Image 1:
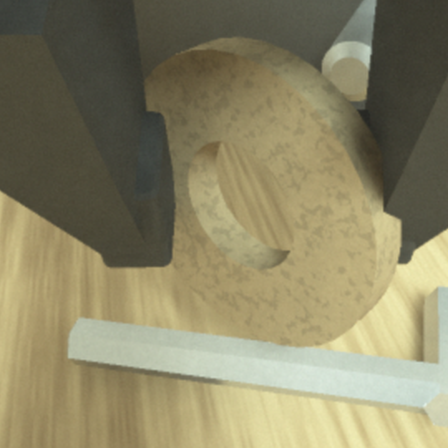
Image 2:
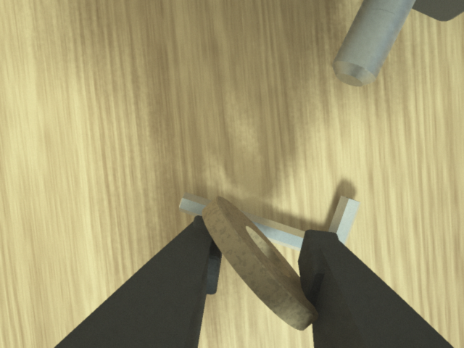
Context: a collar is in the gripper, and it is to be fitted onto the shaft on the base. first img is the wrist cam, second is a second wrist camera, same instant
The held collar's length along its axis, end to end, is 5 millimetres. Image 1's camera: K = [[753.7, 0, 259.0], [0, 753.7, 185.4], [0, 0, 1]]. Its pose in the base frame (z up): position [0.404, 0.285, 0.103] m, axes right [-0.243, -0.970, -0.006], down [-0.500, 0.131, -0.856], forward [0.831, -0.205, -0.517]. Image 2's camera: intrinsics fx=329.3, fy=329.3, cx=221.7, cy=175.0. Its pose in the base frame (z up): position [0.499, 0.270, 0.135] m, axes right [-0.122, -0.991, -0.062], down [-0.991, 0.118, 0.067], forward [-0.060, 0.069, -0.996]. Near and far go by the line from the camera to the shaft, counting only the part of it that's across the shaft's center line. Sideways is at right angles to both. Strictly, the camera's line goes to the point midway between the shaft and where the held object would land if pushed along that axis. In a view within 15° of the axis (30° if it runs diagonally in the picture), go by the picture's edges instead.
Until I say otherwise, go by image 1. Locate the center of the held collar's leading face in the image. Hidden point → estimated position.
(266, 189)

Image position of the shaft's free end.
(349, 76)

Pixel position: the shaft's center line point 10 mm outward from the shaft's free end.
(335, 100)

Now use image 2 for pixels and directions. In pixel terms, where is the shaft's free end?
(349, 80)

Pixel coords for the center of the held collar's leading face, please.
(267, 250)

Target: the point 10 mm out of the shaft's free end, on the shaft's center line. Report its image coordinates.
(330, 118)

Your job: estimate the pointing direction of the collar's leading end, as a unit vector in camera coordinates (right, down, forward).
[0.73, -0.68, -0.09]

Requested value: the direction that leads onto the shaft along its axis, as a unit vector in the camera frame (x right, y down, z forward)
[0.43, -0.90, -0.09]

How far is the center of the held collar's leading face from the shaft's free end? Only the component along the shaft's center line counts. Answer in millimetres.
44.9 mm

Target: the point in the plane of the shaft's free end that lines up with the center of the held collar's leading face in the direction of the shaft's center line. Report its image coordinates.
(355, 76)

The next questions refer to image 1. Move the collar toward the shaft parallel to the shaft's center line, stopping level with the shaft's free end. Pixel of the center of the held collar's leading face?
(351, 52)

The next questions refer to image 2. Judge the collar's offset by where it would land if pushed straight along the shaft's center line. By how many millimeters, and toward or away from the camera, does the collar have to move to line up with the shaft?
4.1 mm away from the camera.

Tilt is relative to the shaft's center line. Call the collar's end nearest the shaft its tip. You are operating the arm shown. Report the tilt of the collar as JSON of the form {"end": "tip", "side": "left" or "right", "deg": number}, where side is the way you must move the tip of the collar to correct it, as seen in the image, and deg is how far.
{"end": "tip", "side": "left", "deg": 21}
